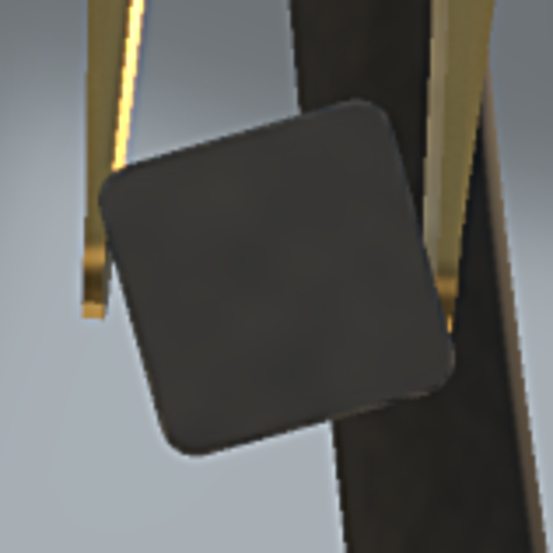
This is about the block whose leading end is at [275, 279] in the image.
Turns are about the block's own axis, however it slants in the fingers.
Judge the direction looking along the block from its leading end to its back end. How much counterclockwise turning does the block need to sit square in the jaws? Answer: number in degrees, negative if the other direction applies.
-20
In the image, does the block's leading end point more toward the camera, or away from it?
Toward
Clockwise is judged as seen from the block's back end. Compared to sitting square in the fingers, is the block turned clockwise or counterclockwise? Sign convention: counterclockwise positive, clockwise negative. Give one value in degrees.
-20
